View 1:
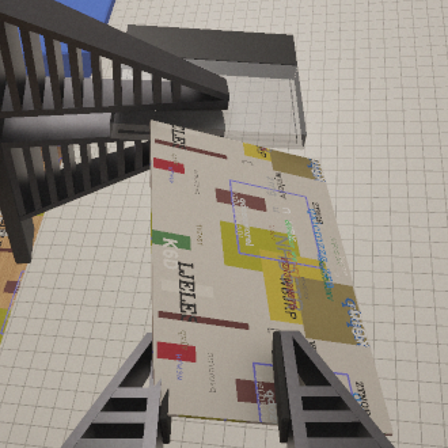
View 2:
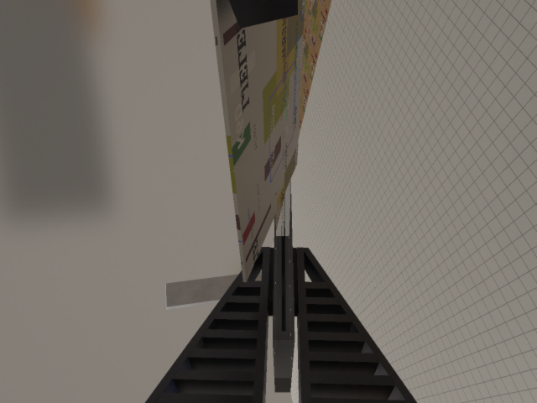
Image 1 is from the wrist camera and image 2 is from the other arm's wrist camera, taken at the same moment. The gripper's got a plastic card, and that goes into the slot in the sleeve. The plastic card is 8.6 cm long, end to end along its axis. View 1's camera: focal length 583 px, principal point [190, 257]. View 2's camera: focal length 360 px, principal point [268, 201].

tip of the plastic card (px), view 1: [238, 142]
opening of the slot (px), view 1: [207, 136]
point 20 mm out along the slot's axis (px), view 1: [206, 183]
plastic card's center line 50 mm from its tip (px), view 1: [259, 281]
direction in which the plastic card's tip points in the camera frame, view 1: [-0.05, -0.79, 0.61]
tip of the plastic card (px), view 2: [274, 213]
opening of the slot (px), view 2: [283, 245]
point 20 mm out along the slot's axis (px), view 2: [283, 205]
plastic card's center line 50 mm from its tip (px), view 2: [273, 60]
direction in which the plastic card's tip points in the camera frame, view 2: [0.02, 0.72, 0.70]
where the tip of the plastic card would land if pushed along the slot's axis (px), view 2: [274, 223]
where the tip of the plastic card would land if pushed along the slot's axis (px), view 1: [238, 130]
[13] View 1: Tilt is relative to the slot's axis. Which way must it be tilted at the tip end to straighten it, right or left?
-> right
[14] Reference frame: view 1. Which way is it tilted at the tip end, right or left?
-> left
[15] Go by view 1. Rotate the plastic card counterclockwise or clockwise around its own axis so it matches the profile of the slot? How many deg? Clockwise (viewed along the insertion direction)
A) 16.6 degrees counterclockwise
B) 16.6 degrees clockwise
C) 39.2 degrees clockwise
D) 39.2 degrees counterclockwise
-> A
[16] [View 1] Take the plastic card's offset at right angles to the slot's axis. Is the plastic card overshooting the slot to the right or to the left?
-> right
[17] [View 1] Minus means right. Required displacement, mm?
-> 9 mm
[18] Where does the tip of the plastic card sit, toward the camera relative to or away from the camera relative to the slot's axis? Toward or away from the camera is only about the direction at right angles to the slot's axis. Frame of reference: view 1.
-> toward
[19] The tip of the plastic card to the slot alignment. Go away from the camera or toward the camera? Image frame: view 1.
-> away
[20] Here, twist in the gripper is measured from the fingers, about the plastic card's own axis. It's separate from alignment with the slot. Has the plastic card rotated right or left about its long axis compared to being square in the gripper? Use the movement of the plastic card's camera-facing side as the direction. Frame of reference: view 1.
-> right
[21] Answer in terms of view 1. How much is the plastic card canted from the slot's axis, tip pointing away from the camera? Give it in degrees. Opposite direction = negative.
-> -0.8
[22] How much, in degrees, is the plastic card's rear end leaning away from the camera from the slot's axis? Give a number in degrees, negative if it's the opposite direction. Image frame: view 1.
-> +0.8
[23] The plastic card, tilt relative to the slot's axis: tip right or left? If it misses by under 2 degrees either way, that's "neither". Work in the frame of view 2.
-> neither
